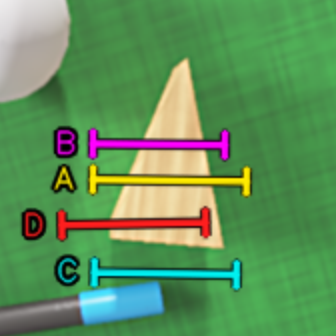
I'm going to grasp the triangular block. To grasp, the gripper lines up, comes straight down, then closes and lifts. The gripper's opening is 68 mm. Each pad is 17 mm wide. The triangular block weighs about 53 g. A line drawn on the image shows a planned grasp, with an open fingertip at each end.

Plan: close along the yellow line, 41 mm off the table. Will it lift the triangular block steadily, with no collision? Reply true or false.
true
